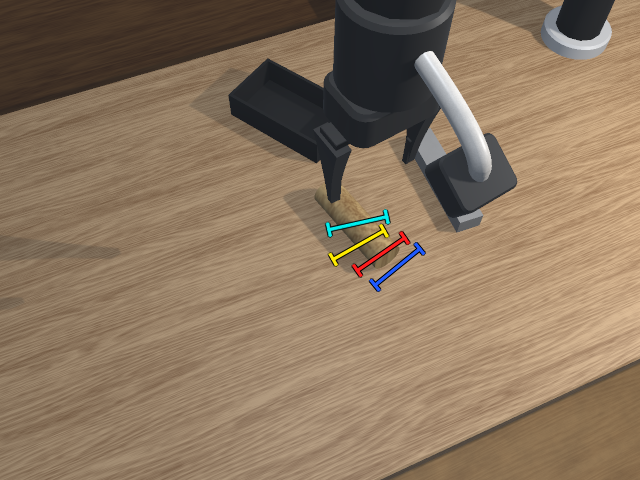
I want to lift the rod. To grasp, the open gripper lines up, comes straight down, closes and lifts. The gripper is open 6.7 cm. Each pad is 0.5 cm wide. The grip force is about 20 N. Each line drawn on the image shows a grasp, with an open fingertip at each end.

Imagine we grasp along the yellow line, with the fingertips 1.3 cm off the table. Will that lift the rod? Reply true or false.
true
